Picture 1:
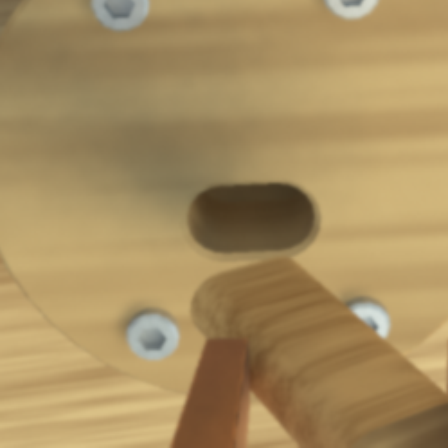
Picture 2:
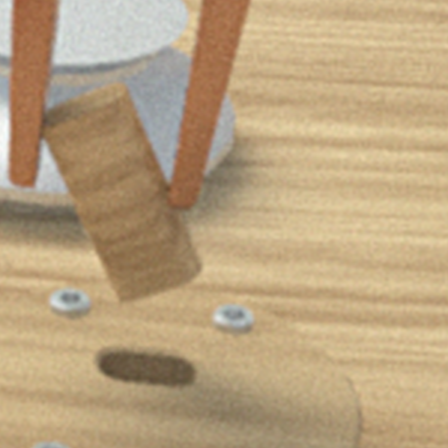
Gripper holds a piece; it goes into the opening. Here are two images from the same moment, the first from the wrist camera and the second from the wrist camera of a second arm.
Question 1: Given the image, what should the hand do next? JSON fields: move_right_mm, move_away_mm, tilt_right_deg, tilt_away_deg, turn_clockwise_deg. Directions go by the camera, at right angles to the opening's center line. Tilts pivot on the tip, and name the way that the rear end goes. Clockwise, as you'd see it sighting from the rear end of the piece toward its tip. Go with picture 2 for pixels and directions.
{"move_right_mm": 0.1, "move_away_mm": -2.0, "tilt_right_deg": 29, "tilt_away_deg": 0, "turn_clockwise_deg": -3}
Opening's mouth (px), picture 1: (250, 221)
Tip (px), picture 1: (248, 294)
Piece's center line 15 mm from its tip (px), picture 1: (318, 365)
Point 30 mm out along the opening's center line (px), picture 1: (240, 369)
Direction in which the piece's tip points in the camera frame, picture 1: [-0.50, -0.24, 0.83]
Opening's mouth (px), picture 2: (148, 365)
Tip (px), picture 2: (160, 281)
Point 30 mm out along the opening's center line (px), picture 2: (174, 186)
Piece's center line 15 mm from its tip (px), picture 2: (121, 195)
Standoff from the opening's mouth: 1.3 cm
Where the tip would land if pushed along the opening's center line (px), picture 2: (148, 358)
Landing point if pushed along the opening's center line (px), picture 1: (251, 236)

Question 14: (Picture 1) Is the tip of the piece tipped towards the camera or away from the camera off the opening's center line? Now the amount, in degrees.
3° away

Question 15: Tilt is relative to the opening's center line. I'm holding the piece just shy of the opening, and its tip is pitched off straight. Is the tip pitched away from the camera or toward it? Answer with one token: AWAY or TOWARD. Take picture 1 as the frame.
AWAY
